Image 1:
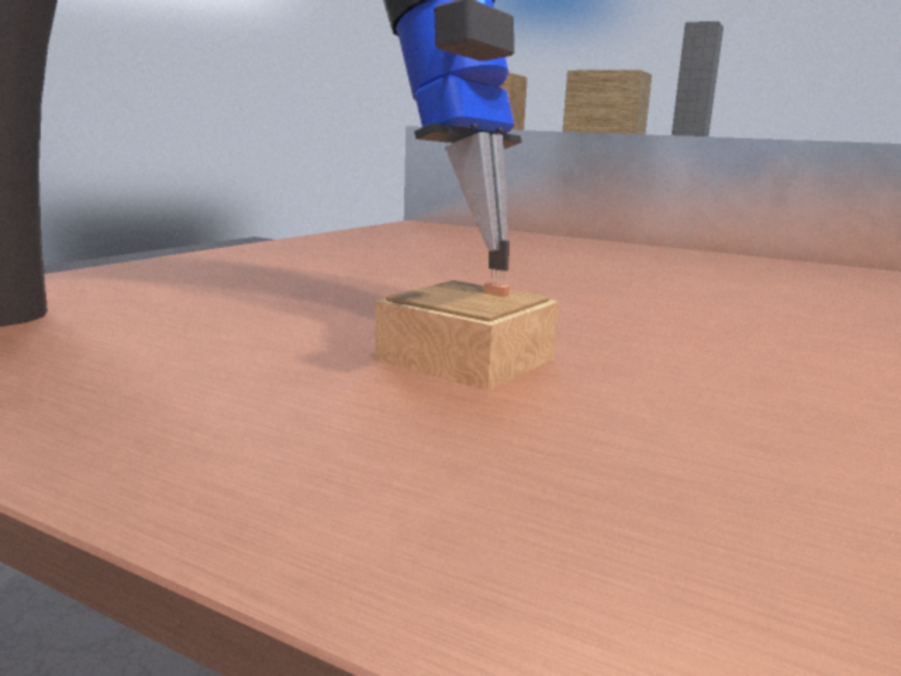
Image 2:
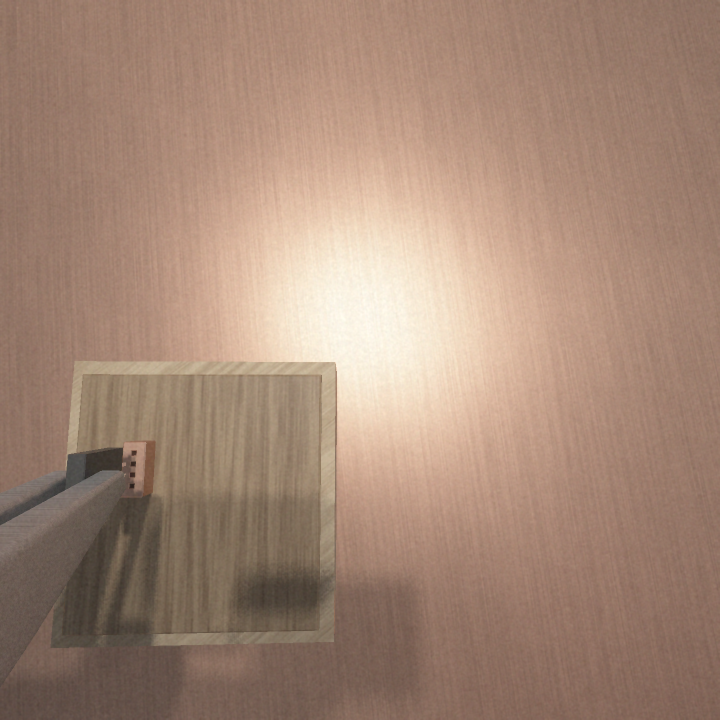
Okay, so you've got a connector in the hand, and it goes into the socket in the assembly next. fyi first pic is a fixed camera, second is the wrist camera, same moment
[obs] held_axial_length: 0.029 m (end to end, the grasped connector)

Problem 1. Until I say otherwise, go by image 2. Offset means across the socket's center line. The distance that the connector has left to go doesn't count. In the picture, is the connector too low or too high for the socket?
It's too high in the picture.

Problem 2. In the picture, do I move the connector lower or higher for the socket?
Move it lower in the picture.

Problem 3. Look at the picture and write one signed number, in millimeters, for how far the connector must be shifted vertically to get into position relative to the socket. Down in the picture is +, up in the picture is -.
+0.7 mm

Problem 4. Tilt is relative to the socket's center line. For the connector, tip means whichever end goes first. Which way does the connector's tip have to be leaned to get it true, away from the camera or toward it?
Toward
